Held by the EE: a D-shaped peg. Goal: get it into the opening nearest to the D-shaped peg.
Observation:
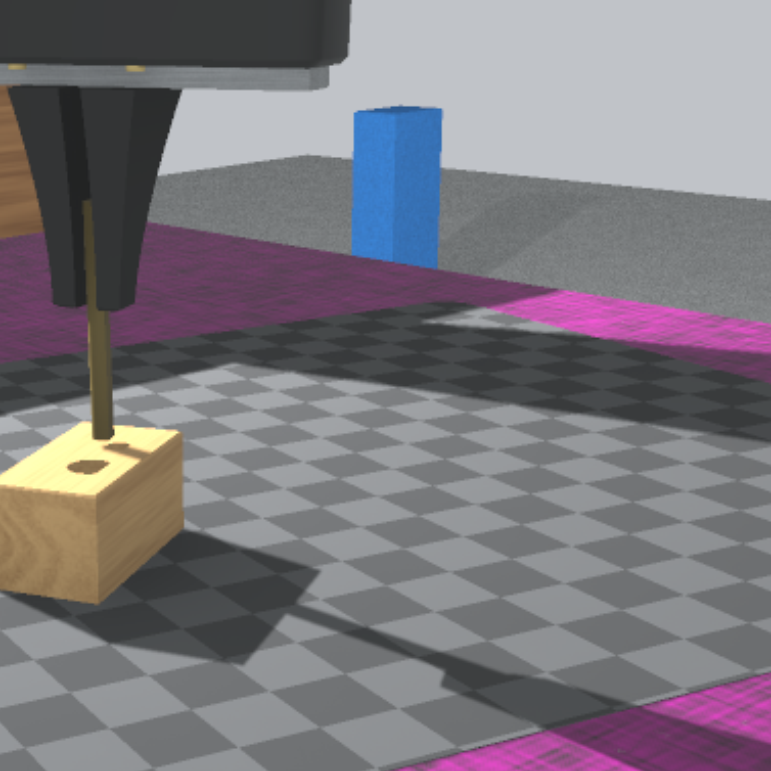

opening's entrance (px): (118, 446)
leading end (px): (104, 437)
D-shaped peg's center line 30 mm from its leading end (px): (100, 334)
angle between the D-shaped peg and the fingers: 3°
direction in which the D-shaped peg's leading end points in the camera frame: [0.06, 0.97, 0.23]
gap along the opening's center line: 0.0023 m
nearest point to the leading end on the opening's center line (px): (118, 438)
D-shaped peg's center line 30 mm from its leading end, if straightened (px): (102, 335)
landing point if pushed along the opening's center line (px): (105, 445)

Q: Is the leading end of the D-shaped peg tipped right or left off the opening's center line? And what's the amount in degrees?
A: right, 1°

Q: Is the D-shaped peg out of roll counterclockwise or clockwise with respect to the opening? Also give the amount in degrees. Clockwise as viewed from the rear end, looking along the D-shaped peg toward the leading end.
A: Unclear from this view: somewhere between 24° clockwise and 14° counterclockwise. A closer look or another angle would help.
